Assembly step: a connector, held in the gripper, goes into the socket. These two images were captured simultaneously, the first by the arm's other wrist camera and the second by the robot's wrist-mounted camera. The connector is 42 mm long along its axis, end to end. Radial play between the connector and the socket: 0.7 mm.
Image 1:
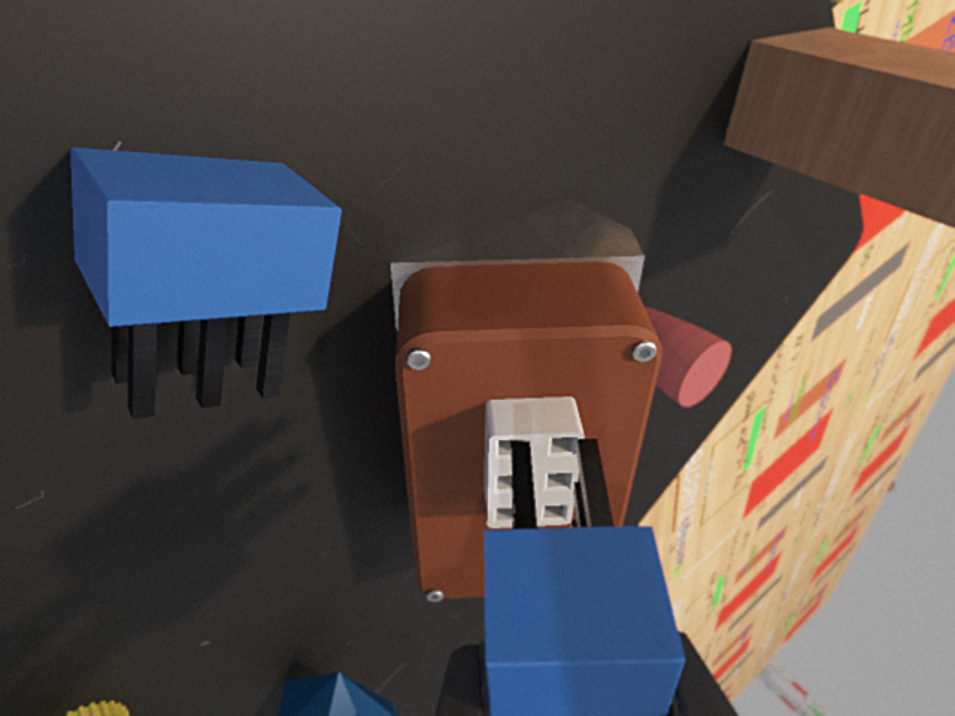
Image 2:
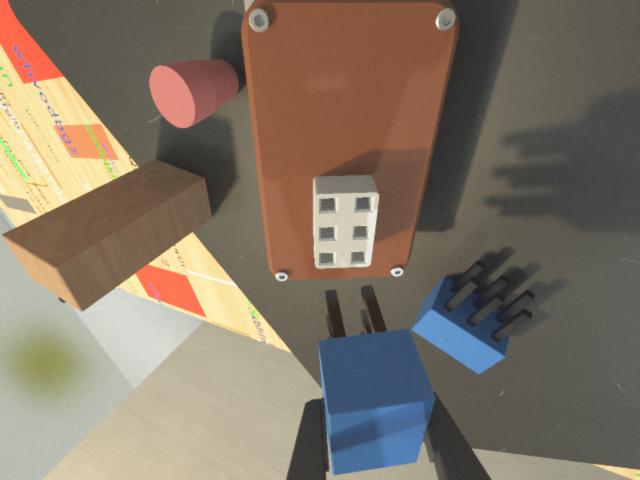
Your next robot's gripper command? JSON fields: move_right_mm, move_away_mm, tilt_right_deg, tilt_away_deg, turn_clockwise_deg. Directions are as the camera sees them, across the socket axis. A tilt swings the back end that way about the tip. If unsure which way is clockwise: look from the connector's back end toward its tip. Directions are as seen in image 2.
{"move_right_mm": 3.5, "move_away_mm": -21.0, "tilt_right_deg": -4, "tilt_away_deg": 0, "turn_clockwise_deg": 3}
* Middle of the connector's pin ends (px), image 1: (551, 488)
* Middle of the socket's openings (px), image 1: (533, 483)
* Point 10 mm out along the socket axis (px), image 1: (538, 517)
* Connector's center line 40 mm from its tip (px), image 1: (575, 705)
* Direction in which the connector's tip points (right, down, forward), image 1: [0.00, -0.64, 0.77]
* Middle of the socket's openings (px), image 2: (344, 233)
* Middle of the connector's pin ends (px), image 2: (348, 315)
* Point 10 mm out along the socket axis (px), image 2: (348, 251)
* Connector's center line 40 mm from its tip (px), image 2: (376, 432)
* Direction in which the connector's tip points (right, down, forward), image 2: [-0.12, -0.61, 0.78]
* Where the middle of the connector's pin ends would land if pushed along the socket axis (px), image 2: (342, 276)
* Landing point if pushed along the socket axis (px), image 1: (538, 418)
